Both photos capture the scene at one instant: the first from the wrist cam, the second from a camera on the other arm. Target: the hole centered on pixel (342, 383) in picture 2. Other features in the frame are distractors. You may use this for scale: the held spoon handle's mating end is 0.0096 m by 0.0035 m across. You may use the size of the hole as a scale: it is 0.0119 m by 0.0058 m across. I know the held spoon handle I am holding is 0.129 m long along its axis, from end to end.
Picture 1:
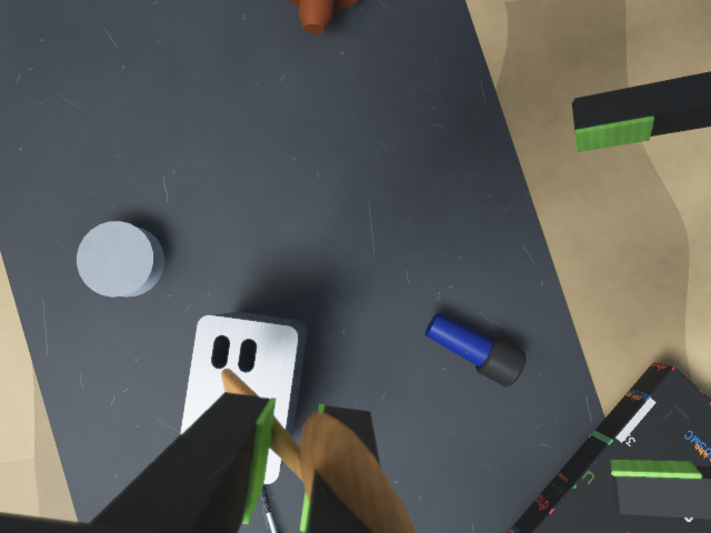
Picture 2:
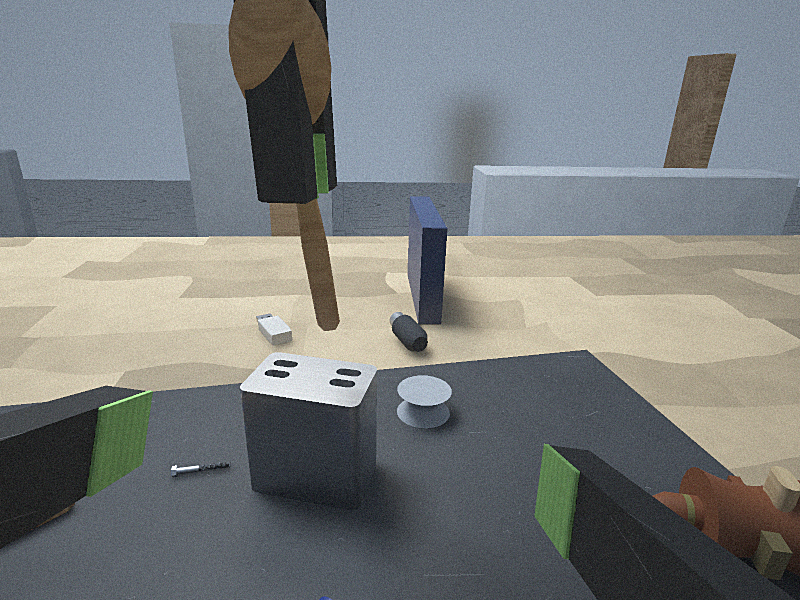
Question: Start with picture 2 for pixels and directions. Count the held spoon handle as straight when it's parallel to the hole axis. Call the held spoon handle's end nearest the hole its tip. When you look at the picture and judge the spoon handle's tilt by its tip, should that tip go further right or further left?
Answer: The tip should go further left.
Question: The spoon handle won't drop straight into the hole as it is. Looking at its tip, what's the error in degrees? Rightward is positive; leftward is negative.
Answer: +6°
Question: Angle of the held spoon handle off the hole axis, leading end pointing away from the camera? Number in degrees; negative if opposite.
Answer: 19
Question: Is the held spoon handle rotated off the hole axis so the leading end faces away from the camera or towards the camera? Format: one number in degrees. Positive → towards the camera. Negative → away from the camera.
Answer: -19
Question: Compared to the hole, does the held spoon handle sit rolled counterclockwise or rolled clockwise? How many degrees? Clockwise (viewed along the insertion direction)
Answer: Counterclockwise, 21°
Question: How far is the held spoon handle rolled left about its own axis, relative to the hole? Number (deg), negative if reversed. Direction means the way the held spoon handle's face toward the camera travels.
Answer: -21
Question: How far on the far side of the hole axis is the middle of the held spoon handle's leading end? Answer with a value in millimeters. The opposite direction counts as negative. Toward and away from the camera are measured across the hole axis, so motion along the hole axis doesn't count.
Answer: 2.9
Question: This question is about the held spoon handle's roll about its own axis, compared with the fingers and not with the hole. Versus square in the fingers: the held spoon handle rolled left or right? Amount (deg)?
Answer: Right, 21°
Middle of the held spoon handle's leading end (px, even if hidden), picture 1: [227, 381]
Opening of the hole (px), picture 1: [247, 355]
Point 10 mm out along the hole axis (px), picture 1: [242, 358]
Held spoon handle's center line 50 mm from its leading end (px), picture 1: [260, 419]
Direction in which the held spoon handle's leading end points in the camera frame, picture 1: [-0.36, 0.02, 0.93]
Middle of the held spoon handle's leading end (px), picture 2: [329, 328]
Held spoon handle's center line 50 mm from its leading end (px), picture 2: [312, 232]
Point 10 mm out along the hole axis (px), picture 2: [341, 363]
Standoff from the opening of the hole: 25.6 mm
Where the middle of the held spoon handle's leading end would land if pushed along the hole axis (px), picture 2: [331, 380]
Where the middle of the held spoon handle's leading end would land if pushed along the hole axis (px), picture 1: [241, 371]
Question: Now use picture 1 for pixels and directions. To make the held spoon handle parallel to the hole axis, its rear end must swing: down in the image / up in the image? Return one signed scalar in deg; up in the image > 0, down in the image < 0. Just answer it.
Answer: 2
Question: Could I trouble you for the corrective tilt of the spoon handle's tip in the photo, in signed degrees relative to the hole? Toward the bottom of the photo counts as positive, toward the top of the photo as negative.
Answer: +2°
